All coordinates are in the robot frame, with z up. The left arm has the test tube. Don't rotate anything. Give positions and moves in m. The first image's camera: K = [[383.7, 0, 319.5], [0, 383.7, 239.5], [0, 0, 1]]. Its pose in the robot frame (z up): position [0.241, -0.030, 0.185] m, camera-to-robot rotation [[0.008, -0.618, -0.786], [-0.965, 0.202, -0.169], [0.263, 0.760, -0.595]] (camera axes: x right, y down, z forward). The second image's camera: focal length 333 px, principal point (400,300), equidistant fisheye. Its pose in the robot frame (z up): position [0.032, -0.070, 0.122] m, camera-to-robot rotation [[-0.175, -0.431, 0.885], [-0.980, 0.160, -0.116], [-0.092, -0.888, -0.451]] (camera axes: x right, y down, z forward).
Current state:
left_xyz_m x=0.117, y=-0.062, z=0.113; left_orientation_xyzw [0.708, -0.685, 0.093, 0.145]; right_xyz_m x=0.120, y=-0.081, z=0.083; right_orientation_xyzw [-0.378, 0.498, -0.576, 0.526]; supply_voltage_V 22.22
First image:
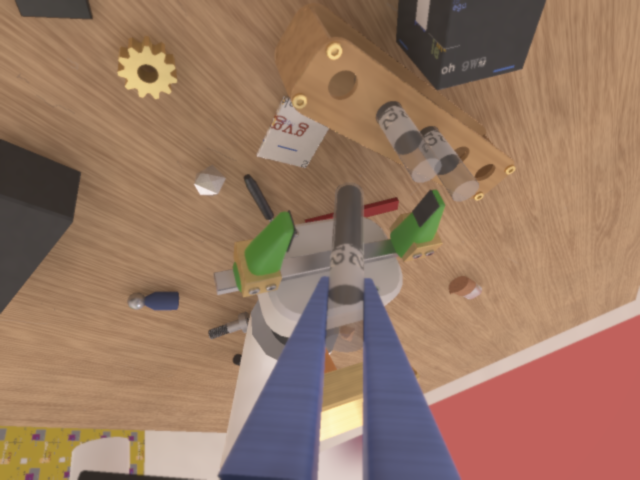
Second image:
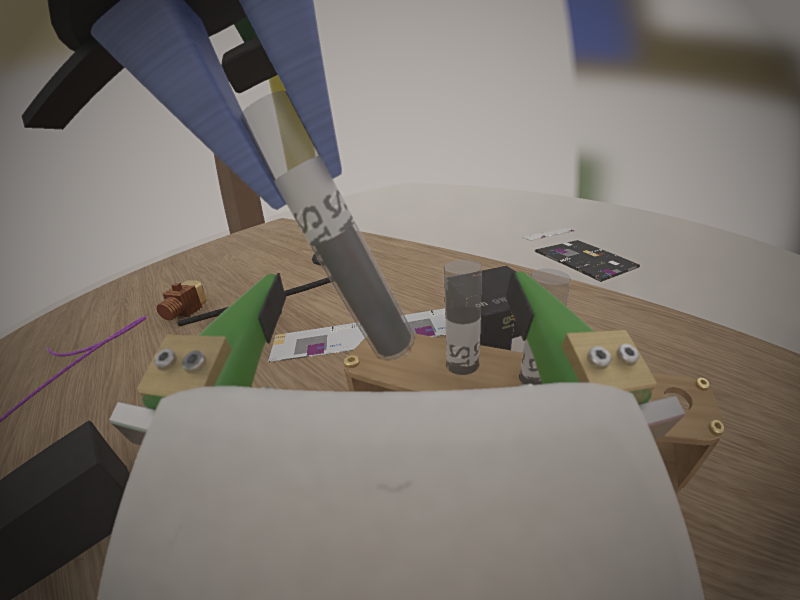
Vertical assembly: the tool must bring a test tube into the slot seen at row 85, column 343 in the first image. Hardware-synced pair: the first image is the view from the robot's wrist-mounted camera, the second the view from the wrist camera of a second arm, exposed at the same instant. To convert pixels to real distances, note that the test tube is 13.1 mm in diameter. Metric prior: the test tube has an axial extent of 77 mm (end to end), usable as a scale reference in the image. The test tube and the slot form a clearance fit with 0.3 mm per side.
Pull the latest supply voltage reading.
22.22 V

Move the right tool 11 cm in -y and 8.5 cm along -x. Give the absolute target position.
x=0.035, y=-0.191, z=0.083
